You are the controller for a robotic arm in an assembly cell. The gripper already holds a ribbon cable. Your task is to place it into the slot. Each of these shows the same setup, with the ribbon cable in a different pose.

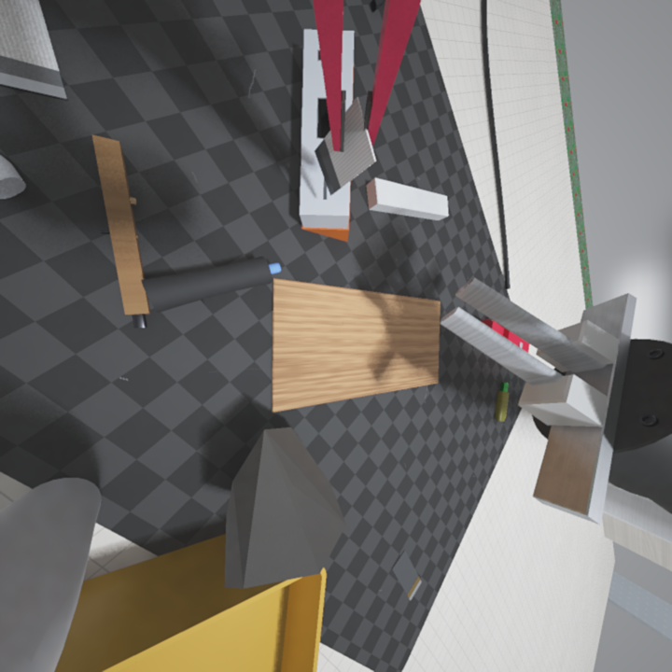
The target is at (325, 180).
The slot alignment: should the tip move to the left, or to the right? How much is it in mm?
0.7 mm right

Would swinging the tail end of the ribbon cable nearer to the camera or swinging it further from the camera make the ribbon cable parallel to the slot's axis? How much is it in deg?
10 degrees further

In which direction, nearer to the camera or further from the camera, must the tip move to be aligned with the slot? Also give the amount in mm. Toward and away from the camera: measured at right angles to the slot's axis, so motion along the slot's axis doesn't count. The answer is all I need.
7.0 mm further
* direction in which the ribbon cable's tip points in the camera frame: [-0.53, -0.12, 0.84]
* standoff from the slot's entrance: 15.5 mm

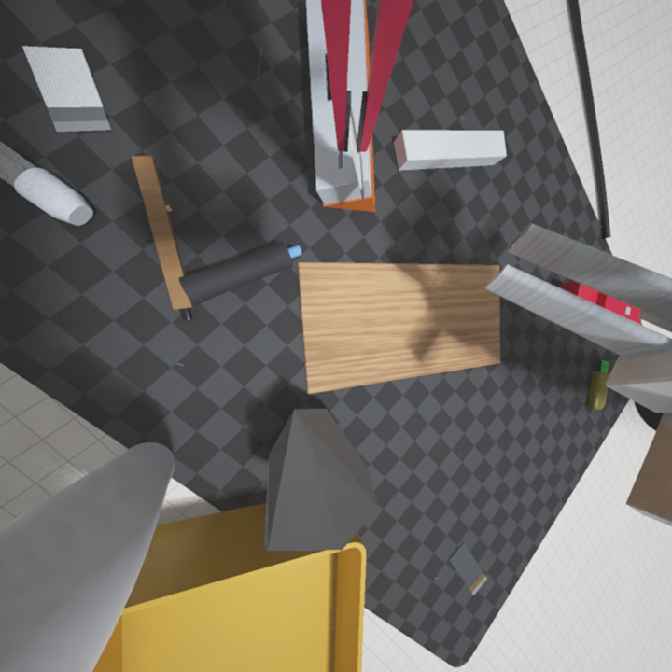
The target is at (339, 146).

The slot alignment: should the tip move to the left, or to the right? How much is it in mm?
6.8 mm left

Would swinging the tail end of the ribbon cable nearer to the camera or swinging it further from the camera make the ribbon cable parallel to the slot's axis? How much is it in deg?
3 degrees nearer

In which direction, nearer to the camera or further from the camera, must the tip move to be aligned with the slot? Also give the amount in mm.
22.6 mm further
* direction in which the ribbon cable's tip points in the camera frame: [0.25, -0.03, 0.97]
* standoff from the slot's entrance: 1.1 mm

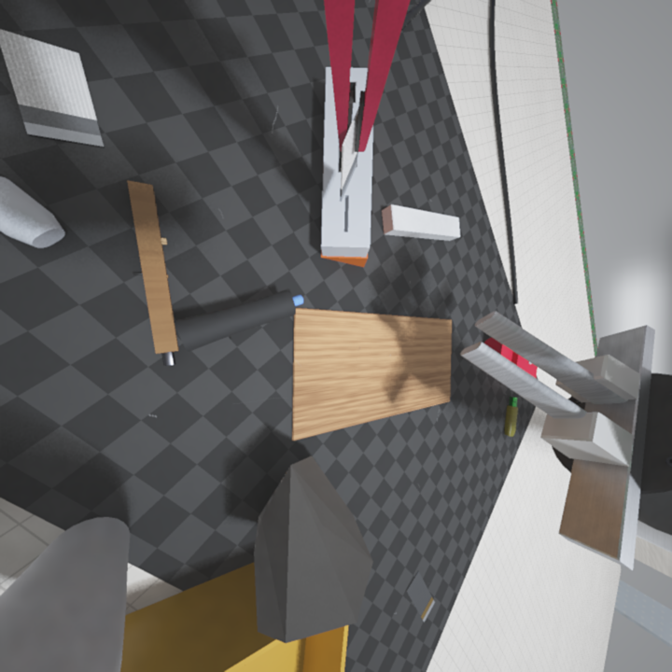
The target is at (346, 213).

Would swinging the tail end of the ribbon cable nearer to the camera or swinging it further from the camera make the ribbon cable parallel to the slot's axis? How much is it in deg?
0 degrees

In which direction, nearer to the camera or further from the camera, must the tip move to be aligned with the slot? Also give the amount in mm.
7.9 mm nearer
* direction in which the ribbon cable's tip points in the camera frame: [-0.01, 0.00, 1.00]
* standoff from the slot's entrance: 14.4 mm

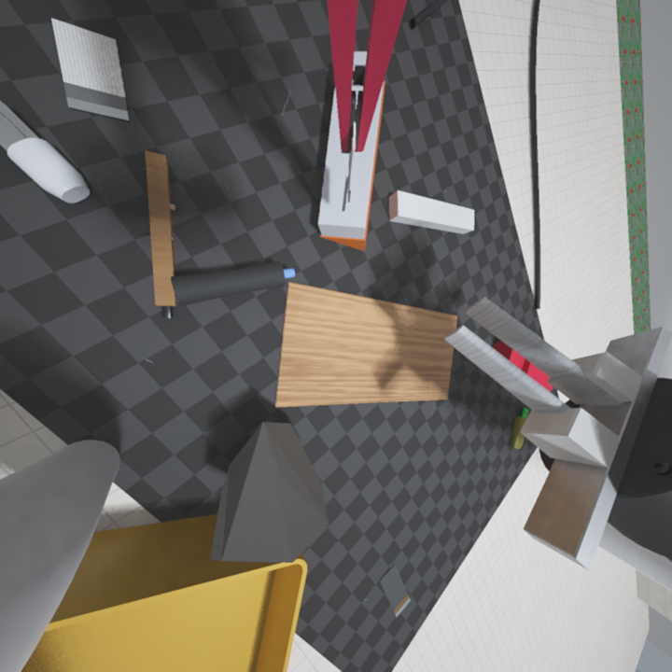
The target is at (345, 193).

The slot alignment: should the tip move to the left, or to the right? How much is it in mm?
2.7 mm left

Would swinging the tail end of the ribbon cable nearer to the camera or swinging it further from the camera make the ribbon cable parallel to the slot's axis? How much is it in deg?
1 degree further

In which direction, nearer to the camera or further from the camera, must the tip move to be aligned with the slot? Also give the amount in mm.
6.5 mm further
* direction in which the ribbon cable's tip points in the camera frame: [0.00, -0.01, 1.00]
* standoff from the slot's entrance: 18.2 mm

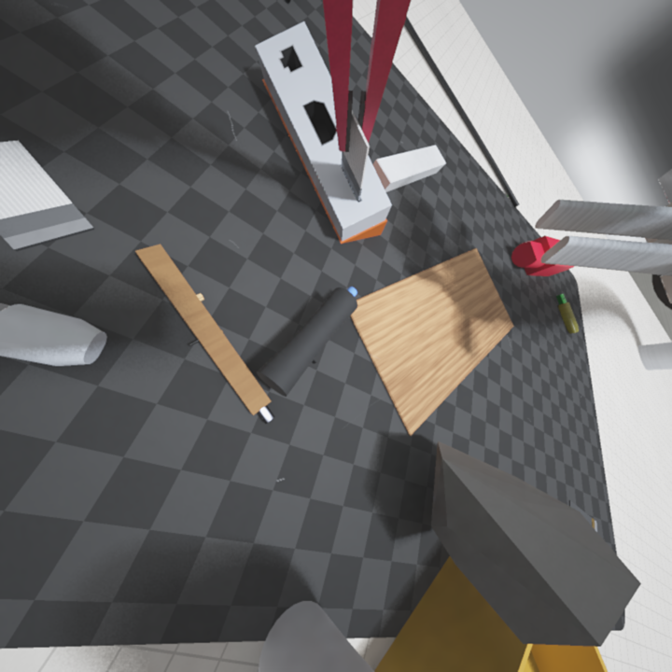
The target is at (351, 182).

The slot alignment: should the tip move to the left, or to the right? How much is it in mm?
0.2 mm right

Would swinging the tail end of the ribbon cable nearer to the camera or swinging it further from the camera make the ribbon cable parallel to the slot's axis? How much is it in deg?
0 degrees

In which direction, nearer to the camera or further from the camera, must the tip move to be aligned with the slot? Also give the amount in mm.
0.1 mm further
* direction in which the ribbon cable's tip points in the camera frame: [0.00, -0.02, 1.00]
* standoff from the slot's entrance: 0.2 mm

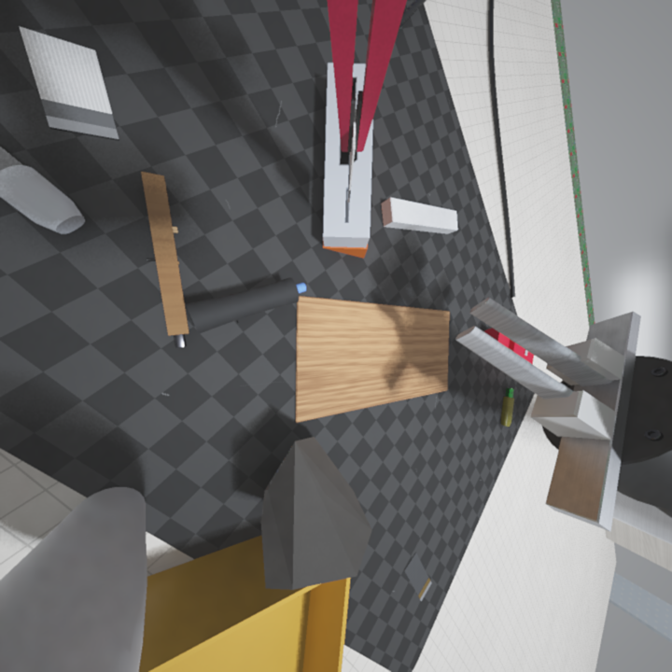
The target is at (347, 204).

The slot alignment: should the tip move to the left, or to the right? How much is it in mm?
0.0 mm

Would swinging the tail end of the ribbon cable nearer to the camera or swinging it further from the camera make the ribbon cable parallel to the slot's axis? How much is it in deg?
0 degrees

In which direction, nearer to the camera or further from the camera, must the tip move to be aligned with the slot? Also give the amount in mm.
0.0 mm
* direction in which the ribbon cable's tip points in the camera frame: [0.00, -0.01, 1.00]
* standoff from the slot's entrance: 20.2 mm

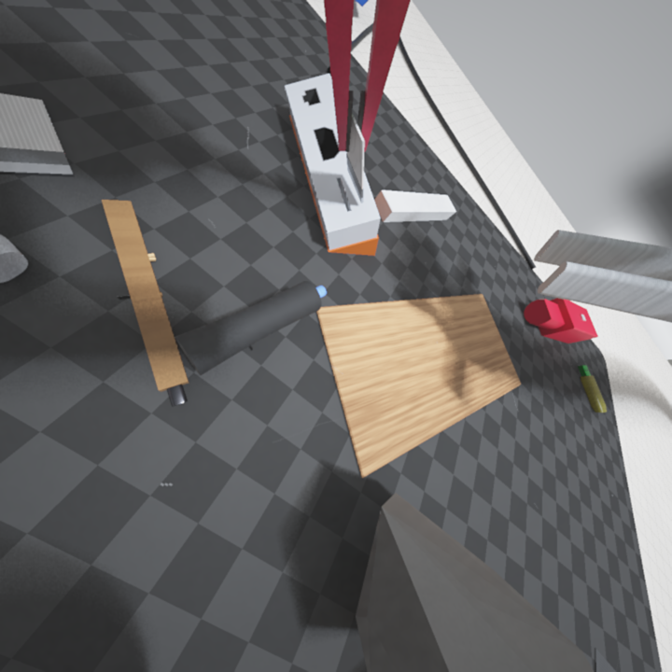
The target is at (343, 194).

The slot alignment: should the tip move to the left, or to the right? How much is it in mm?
6.0 mm left

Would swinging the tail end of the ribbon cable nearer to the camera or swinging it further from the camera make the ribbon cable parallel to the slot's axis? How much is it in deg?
7 degrees further

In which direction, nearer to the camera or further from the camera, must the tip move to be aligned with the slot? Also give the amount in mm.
1.6 mm nearer
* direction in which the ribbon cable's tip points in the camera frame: [0.10, 0.07, 0.99]
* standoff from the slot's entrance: 3.2 mm

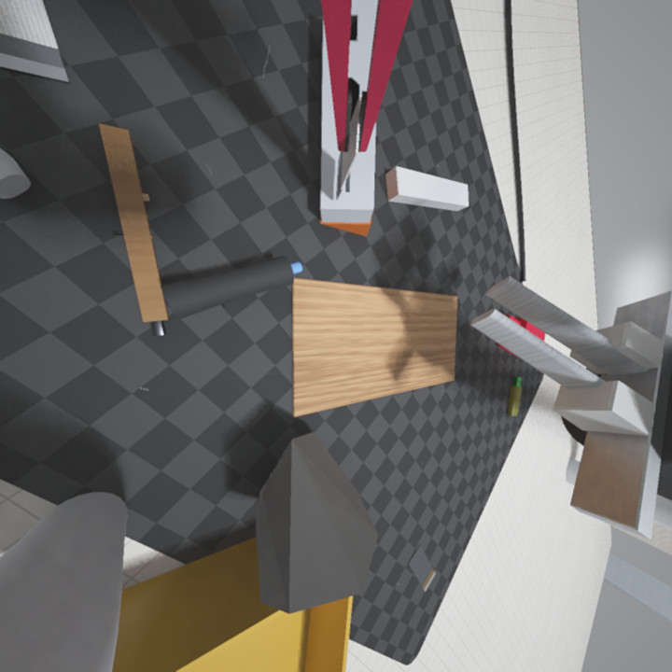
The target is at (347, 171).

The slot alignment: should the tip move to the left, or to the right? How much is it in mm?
5.0 mm right

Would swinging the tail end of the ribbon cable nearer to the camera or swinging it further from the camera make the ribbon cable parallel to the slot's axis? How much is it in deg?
1 degree further

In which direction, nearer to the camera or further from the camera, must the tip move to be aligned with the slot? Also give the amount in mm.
6.6 mm further
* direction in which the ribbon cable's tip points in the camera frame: [-0.22, -0.08, 0.97]
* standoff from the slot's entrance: 3.2 mm
